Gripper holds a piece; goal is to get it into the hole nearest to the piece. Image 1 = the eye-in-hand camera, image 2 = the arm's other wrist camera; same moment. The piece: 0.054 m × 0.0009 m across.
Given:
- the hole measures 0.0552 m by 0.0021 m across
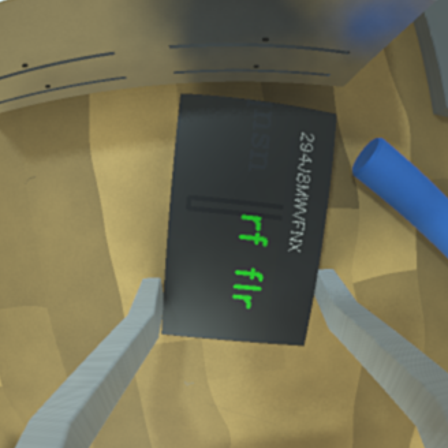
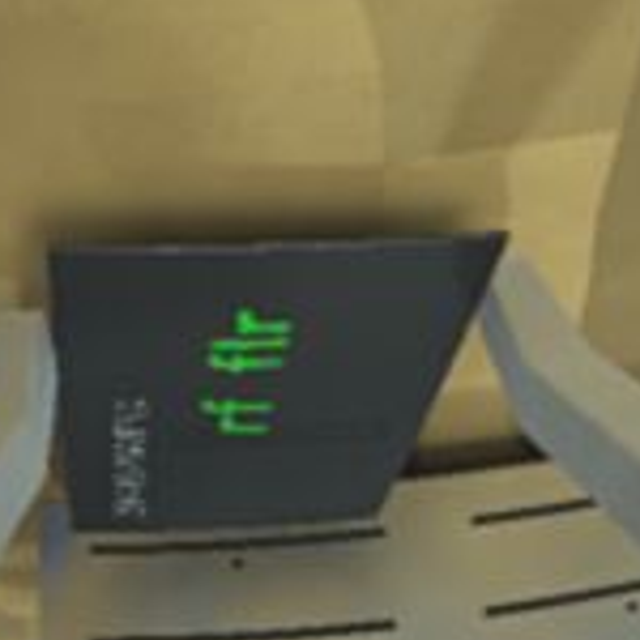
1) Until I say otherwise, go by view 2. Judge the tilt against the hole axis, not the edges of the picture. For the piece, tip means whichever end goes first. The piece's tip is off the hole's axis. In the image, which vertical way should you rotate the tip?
Up
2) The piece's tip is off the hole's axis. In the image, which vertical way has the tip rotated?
Down
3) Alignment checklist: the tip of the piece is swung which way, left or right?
left
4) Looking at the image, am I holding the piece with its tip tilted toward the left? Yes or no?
Yes
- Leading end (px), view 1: [260, 100]
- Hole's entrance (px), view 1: [254, 70]
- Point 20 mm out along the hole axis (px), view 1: [258, 123]
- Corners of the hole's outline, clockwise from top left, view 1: [174, 71], [330, 74], [328, 76], [174, 74]
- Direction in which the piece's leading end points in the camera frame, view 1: [0.10, -0.96, -0.27]
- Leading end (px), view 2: [226, 527]
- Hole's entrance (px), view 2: [236, 544]
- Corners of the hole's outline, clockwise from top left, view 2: [90, 545], [383, 526], [384, 537], [90, 555]
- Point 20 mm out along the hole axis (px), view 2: [231, 517]
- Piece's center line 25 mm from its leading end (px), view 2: [239, 470]
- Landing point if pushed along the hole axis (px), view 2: [229, 543]
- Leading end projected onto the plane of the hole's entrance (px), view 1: [257, 71]
